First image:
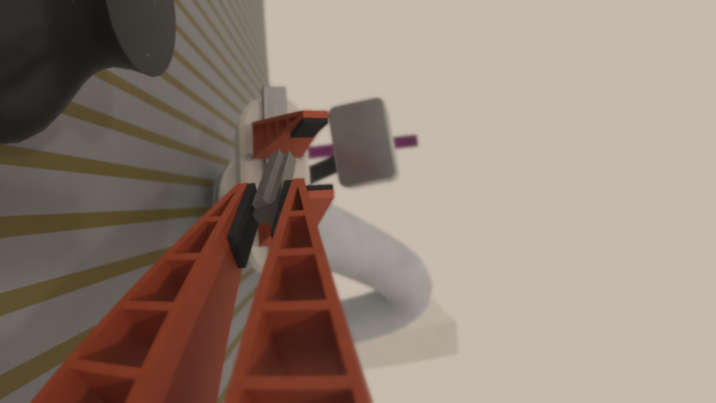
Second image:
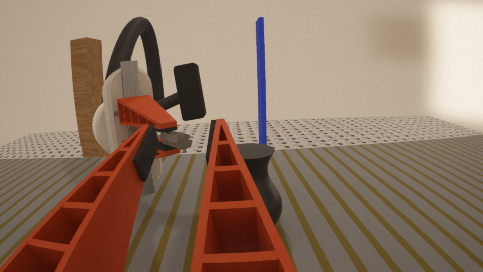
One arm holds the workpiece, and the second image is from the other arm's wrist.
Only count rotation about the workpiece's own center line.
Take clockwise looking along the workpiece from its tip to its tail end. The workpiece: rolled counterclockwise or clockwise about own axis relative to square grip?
Clockwise

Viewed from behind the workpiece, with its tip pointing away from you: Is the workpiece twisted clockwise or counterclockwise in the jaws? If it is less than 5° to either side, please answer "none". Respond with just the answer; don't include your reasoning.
Counterclockwise

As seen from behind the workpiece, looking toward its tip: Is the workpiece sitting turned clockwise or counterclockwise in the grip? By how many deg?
Counterclockwise, 27°
